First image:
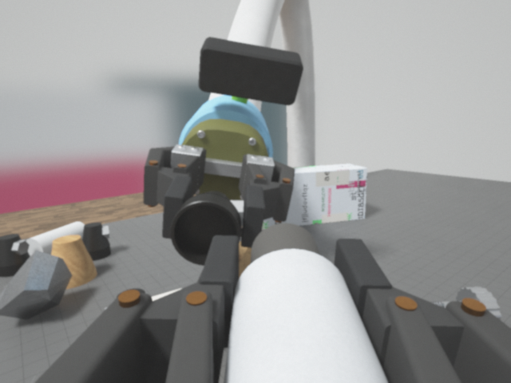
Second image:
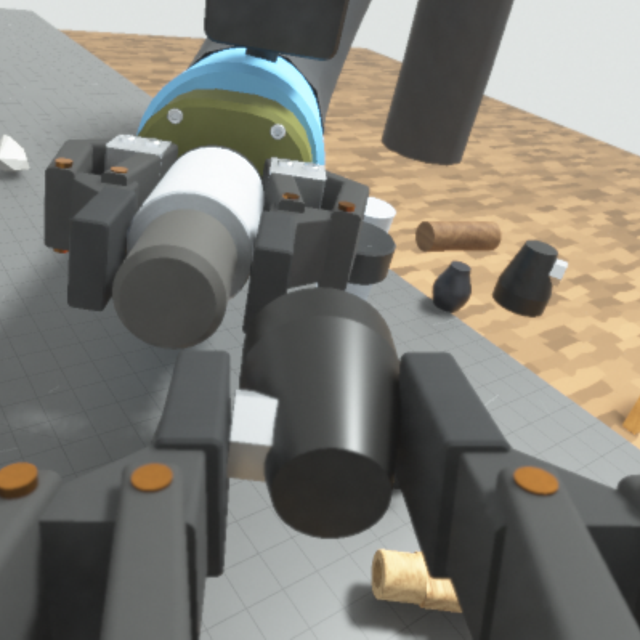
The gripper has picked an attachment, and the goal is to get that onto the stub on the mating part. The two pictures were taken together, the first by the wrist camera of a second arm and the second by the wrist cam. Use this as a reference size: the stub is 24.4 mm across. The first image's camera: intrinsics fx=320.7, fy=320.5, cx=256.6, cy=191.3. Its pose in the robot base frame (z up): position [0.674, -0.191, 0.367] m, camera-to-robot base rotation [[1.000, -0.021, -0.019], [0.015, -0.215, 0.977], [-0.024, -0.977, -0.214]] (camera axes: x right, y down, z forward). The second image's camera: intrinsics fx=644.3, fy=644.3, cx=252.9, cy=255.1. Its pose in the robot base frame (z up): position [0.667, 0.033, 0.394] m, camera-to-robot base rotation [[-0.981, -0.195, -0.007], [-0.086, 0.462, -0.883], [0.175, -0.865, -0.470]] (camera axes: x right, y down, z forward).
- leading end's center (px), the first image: (205, 234)
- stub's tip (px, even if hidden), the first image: (284, 250)
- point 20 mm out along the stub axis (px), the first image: (280, 228)
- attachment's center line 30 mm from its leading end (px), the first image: (213, 210)
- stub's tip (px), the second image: (167, 302)
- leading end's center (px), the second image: (317, 353)
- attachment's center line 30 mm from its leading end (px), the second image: (328, 465)
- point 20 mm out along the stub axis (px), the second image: (146, 352)
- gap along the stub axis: 11.5 mm
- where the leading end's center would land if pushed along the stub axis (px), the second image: (316, 324)
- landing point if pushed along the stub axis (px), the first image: (200, 248)
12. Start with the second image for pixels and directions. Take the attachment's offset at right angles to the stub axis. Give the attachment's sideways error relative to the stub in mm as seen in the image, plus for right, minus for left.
+31.1 mm
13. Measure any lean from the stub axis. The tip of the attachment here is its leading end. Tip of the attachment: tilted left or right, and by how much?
Left by 2°
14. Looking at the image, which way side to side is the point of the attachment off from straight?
Left
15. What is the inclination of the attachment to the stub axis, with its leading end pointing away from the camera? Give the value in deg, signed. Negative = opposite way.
-2
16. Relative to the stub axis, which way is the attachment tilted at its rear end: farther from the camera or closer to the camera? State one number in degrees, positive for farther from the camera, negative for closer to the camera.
2
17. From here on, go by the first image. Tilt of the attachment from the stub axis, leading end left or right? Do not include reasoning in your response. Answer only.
right
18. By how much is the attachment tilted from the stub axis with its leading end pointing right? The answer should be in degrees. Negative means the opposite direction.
2
